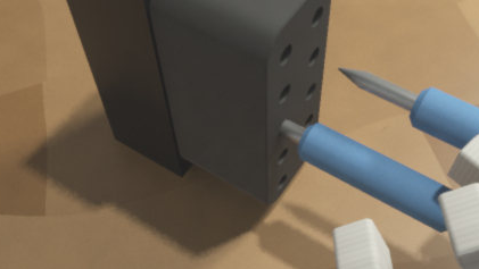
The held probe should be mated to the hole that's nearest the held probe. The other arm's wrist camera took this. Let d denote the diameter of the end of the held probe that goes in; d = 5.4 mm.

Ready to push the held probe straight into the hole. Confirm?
Yes. It's lined up and straight, so slide it straight in.

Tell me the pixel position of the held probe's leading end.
(338, 68)

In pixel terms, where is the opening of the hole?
(314, 56)

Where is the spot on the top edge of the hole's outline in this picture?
(318, 47)

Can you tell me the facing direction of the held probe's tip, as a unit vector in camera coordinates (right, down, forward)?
[-0.85, -0.43, 0.31]

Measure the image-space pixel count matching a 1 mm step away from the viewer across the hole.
1.0

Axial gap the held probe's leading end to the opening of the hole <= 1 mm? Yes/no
No

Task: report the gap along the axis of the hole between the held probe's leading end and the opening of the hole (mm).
8.5

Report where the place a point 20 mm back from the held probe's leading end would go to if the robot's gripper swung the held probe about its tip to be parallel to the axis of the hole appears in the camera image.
(399, 96)

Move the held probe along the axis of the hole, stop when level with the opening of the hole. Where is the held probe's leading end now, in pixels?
(313, 56)
